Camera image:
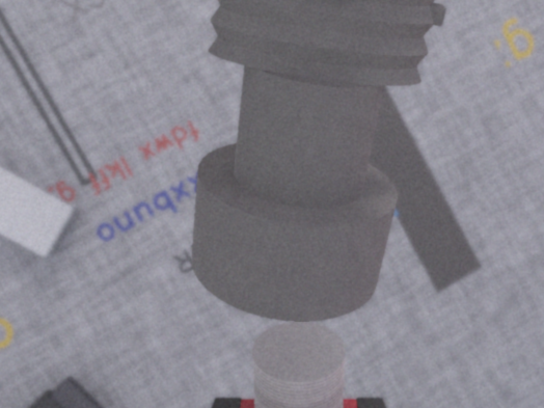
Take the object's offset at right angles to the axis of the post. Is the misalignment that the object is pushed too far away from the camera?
No
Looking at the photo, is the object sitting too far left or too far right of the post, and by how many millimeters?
Too far left, 2 mm
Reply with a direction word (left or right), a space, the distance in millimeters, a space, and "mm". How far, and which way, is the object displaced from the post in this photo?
left 2 mm
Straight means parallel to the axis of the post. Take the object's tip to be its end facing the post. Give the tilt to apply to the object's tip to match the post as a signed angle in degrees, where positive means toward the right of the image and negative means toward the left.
+8.0°
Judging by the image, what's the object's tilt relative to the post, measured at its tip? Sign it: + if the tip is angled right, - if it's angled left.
-8.0°
